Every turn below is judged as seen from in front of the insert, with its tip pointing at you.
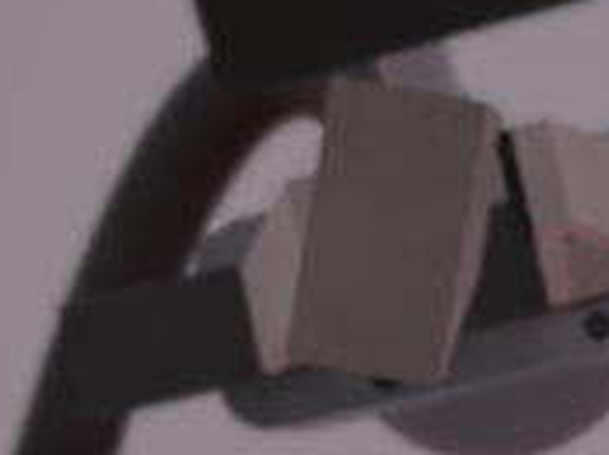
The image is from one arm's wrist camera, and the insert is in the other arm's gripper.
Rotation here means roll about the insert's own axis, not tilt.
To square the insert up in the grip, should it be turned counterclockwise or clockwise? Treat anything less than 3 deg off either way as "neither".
Counterclockwise

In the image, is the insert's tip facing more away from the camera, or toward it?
Toward

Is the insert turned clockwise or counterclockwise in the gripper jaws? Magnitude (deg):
Clockwise, 23 deg
